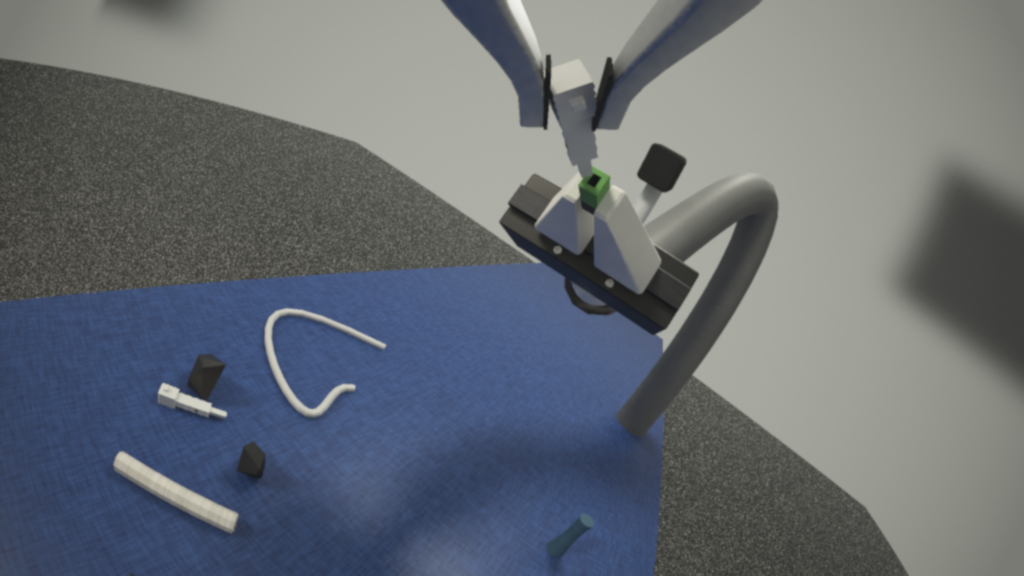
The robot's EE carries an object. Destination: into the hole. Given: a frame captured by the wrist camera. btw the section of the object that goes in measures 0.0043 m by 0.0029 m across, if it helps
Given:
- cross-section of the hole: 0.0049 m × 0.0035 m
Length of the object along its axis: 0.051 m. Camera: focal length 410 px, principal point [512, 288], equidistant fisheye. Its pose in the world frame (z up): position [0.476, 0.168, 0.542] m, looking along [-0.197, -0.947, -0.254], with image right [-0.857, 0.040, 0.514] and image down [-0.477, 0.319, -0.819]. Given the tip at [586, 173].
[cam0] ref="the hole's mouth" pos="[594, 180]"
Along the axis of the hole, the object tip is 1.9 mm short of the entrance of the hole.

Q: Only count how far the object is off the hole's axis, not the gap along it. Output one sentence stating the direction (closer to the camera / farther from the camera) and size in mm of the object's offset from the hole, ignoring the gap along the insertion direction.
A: The object is 1.9 mm farther from the camera.
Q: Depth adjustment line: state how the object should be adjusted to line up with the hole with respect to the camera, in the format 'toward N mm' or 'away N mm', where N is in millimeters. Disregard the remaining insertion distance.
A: toward 1.9 mm
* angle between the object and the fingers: 15°
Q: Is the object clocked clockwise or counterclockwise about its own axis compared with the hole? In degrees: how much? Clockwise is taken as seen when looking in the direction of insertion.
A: clockwise, 37°
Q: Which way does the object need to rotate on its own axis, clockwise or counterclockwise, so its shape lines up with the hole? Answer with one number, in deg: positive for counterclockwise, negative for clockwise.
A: 37
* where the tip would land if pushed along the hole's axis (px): [586, 176]
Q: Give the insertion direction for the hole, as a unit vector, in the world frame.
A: [-0.46, -0.85, -0.27]
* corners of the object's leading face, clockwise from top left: [580, 172], [589, 169], [591, 174], [582, 178]
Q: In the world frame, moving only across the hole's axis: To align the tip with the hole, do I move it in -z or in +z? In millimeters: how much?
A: +z, 0.1 mm
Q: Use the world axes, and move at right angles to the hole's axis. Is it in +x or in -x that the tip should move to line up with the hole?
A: -x
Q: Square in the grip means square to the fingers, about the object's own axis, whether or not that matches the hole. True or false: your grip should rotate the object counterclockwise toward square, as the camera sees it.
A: False
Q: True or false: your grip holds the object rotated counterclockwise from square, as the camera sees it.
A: True
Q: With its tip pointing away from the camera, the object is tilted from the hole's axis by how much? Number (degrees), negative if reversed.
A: -3
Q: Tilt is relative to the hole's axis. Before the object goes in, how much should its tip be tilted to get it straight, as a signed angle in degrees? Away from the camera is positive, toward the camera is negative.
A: +3°
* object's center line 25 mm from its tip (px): [578, 134]
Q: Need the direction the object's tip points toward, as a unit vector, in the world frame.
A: [-0.51, -0.81, -0.30]
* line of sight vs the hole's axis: 25°
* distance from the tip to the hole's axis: 3.3 mm
